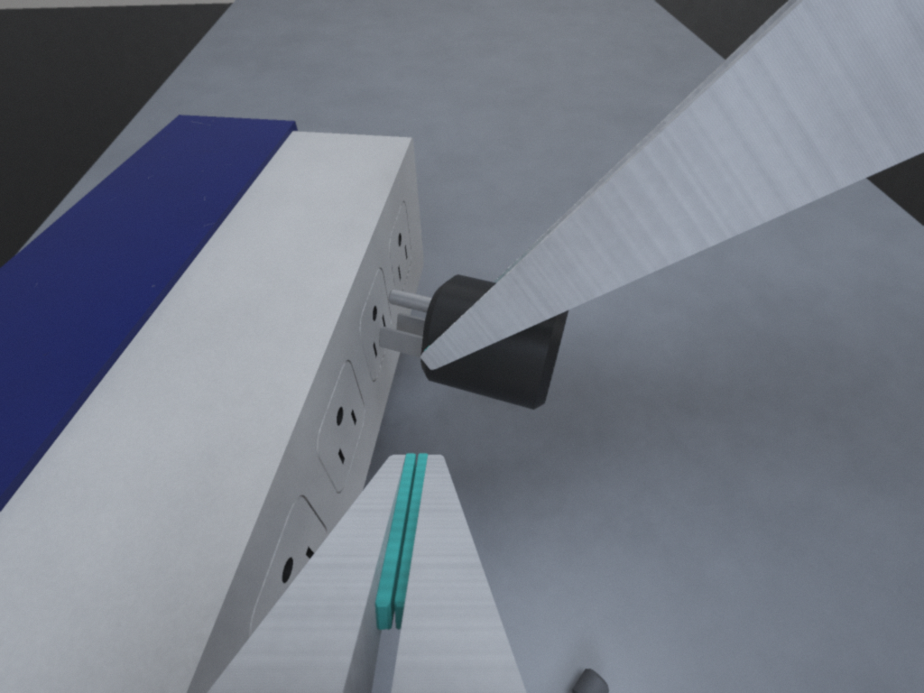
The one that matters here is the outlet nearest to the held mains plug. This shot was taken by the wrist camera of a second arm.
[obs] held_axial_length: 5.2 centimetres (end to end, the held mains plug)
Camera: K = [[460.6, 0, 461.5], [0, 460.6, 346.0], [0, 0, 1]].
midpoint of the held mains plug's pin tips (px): (389, 313)
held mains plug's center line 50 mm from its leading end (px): (548, 353)
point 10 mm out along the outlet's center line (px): (406, 328)
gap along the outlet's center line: 6.4 mm
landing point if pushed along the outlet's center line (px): (369, 312)
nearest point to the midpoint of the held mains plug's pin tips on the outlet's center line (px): (396, 327)
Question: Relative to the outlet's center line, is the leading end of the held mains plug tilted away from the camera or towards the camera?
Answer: away
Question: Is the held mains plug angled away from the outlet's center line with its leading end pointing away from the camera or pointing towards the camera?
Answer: away
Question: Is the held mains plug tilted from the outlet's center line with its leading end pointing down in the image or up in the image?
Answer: up
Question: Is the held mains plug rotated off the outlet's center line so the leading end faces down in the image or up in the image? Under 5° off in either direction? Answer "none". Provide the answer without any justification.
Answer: up
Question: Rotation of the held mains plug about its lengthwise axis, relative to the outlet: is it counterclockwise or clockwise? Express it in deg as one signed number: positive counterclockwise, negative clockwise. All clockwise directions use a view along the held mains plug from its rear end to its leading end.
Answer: -25
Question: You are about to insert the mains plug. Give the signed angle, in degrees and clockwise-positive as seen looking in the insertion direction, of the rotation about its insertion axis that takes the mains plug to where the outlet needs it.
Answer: -25°
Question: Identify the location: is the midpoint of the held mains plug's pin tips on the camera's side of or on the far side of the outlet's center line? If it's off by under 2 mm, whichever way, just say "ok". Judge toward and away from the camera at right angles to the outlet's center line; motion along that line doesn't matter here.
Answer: camera's side
